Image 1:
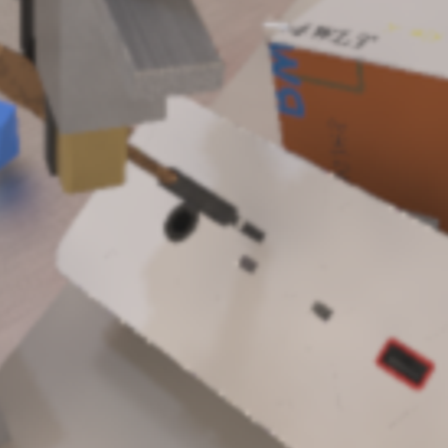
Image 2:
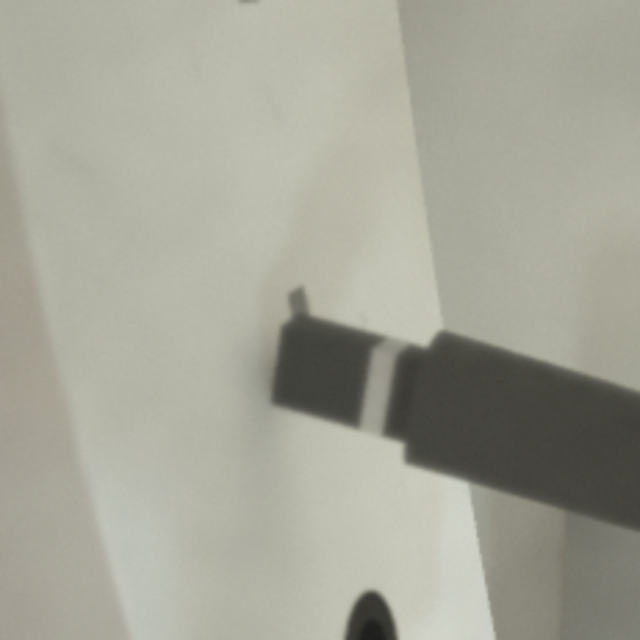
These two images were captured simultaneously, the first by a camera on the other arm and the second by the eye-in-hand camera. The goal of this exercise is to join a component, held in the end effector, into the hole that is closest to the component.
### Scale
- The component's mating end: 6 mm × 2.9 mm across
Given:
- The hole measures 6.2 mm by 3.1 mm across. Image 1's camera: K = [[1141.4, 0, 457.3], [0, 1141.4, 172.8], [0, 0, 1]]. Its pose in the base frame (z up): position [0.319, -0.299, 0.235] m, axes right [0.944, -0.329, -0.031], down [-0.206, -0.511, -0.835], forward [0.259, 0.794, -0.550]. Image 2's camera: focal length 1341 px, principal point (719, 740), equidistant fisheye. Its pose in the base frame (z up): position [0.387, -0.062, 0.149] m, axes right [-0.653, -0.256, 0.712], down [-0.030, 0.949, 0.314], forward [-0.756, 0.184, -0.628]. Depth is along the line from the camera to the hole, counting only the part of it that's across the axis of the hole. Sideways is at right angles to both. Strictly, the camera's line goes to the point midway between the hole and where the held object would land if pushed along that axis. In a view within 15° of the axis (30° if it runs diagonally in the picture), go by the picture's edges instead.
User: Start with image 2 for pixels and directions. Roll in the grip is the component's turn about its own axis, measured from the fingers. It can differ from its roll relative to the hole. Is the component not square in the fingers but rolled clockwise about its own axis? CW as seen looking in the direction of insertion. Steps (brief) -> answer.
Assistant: Across its tip, its midline runs from (278, 397) to (289, 317)
Square in the fingers, that would run from (269, 399) to (297, 317)
So it's rolled about 30° counterclockwise
Final answer: no

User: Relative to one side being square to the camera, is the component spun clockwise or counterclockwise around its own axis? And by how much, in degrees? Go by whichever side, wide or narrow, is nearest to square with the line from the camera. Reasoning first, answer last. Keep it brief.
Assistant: Across its tip, its midline runs from (278, 397) to (289, 317)
Square to the camera, that would run from (271, 400) to (296, 316)
So it's rolled about 24° counterclockwise
Final answer: 24 degrees counterclockwise

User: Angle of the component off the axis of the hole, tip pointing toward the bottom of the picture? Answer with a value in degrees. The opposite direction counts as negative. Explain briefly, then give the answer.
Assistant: Tip at (283, 358)
20 mm back along its center line: (556, 437)
If it were straight, that would be at (563, 331)
The difference has a component of 106.0 px toward the bottom of the picture
At about 15.2 px/mm, that's 106.0 / 15.2 = 7.0 mm
Its rear end leans asin(7.0 / 20) = 20° that way, so its tip points toward the top of the picture
Final answer: -20

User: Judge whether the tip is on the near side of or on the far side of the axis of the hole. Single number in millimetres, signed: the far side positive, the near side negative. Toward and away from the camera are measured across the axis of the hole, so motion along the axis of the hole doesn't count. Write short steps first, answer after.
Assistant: Image 2: tip at (283, 358), hole at (303, 330)
Image 1: tip at (259, 236), hole at (247, 264)
Let g be the gap along the axis, d the offset away from image 2's camera, and s the offset downward in image 2
s ≈ 1.8 mm
In image 2 it looks -1.6 mm out along the axis: 0.9 g + 0.44 d = -1.6
In image 1 it looks -7.3 mm across the axis (down is positive): 0.97 d - 0.24 s = -7.3
Solving: g = 1.7 mm, d = -7.1 mm
Final answer: -7.1

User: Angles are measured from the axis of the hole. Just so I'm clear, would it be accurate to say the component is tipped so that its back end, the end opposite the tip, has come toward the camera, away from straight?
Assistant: No

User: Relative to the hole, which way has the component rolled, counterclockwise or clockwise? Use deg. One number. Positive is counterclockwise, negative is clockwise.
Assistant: 2

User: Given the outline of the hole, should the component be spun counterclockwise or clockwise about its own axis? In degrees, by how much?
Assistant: 2 degrees clockwise
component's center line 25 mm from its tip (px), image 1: (180, 185)
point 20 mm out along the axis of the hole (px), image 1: (198, 234)
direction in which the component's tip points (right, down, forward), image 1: [0.66, 0.52, 0.54]
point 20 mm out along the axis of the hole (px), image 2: (564, 304)
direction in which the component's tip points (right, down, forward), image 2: [-0.95, -0.31, -0.03]
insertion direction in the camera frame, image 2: [-0.99, 0.00, 0.15]
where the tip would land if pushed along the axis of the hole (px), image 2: (262, 360)
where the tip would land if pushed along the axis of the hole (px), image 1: (263, 239)

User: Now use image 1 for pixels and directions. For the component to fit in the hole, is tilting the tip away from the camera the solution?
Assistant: Yes

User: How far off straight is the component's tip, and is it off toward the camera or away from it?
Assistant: 21°, toward the camera
